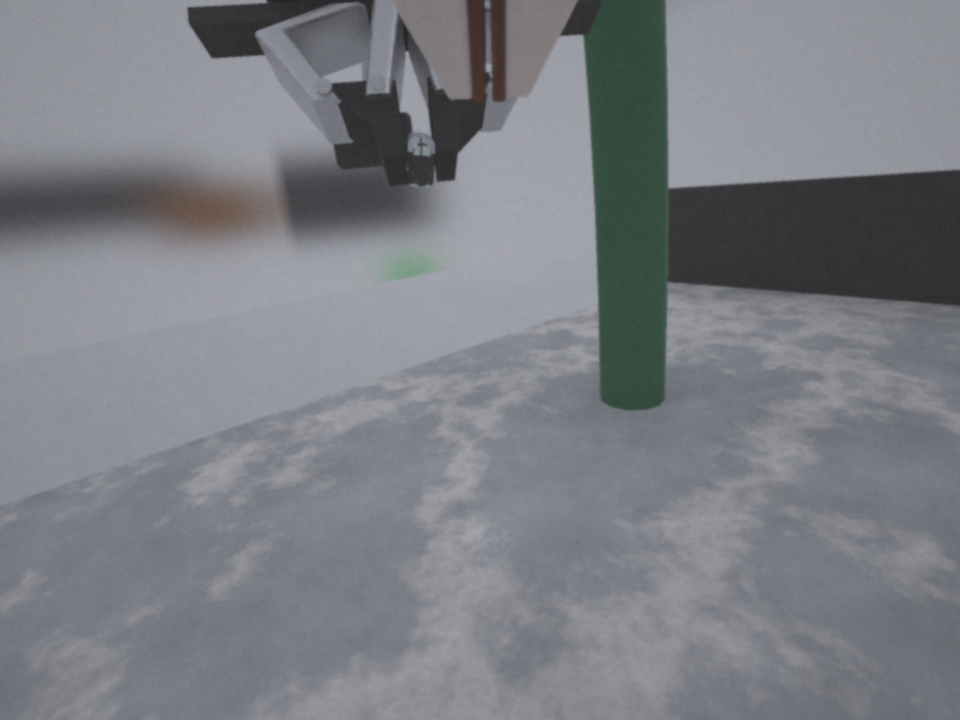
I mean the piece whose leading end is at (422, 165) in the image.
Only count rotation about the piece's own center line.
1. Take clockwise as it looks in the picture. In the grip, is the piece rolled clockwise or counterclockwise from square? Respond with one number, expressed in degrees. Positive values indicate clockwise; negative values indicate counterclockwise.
9
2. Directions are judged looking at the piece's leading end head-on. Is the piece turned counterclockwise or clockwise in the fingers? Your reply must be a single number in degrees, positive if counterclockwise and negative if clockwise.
-9
